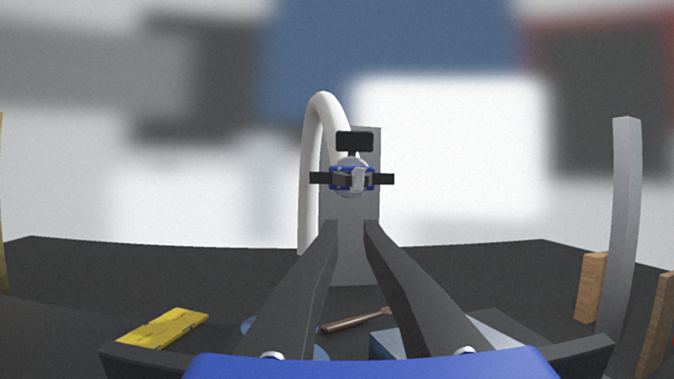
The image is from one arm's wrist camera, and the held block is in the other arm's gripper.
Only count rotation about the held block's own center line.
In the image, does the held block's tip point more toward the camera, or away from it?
toward
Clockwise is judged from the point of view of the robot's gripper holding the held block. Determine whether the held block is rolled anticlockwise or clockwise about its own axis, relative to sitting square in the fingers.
anticlockwise
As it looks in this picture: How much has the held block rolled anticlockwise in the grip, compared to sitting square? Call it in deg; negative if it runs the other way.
-5
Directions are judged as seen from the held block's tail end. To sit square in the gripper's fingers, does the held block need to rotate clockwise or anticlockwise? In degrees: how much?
clockwise, 5°
